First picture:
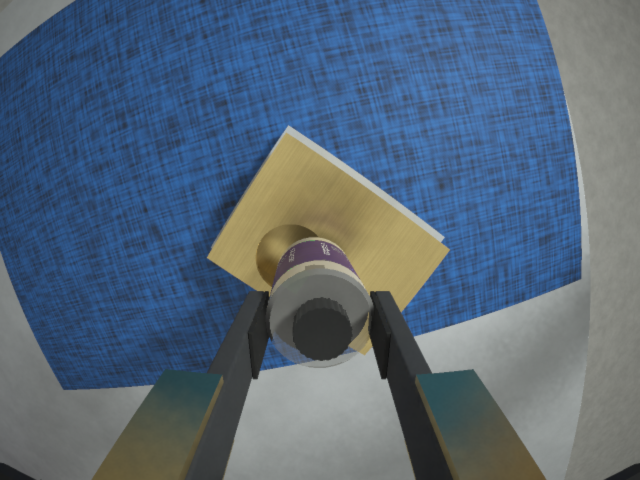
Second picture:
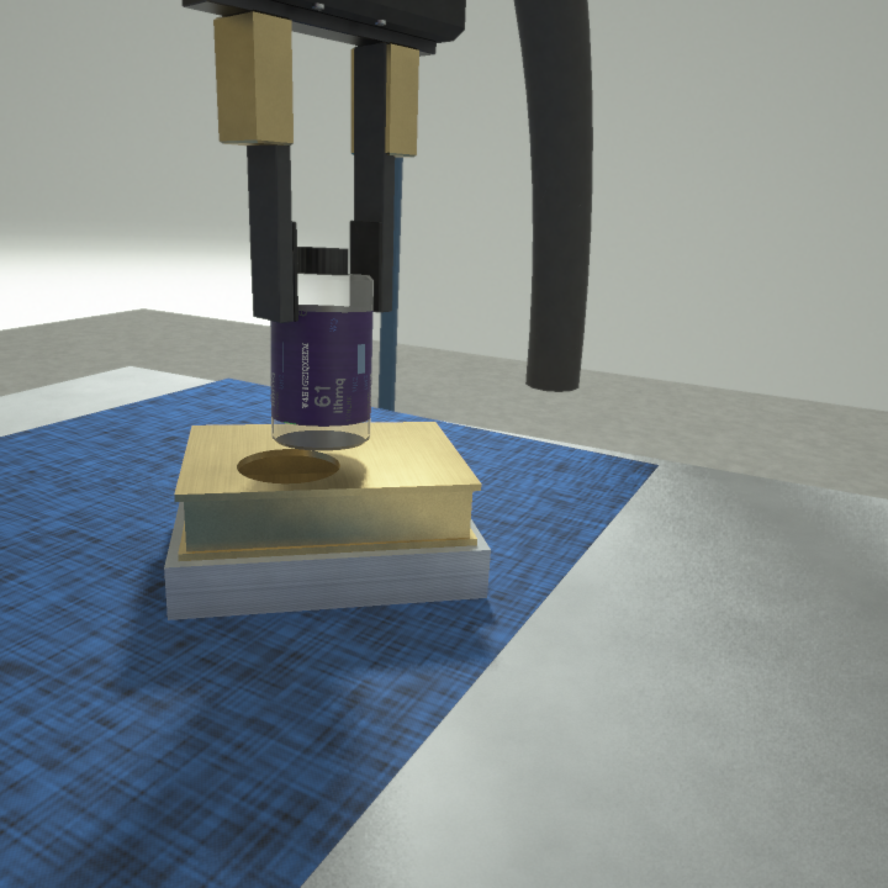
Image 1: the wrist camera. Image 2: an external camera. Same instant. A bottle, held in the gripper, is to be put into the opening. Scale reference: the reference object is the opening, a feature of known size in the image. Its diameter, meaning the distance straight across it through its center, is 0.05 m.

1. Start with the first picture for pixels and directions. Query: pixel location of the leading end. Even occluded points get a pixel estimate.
[313, 272]

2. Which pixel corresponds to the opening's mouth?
[291, 259]

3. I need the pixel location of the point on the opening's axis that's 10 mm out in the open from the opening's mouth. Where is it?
[290, 264]

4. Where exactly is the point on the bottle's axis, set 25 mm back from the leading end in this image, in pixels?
[315, 284]

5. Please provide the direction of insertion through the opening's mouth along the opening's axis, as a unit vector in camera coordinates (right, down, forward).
[0.00, -0.24, 0.97]

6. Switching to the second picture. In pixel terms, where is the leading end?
[321, 439]

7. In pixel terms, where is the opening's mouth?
[289, 465]

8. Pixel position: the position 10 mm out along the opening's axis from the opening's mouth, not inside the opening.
[288, 446]

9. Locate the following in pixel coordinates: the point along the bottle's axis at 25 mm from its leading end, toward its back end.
[321, 390]

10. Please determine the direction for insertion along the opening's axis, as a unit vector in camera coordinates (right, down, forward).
[-0.05, 0.95, 0.31]

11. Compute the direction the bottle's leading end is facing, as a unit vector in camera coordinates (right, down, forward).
[-0.04, 0.97, 0.23]

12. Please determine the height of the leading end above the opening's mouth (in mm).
11.4

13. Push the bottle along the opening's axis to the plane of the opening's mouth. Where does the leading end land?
[321, 461]

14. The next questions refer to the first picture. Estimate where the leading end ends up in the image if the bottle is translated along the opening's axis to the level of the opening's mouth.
[314, 267]

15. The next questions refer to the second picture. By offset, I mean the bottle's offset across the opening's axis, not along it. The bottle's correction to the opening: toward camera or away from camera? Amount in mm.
Toward camera, 5.2 mm.

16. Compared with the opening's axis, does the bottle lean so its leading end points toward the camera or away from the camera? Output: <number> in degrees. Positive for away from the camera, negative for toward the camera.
-5

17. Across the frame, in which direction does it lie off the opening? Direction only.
right

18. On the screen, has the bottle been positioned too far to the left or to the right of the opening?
It has been positioned too far to the right.

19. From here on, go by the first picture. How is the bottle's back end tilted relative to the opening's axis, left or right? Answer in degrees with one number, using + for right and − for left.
3

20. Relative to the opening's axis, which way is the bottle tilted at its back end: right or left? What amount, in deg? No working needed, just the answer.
3° right

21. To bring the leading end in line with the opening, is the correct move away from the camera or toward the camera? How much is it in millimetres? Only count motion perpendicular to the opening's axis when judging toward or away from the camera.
2.9 mm toward

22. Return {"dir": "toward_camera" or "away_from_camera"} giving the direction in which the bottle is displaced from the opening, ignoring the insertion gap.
{"dir": "away_from_camera"}
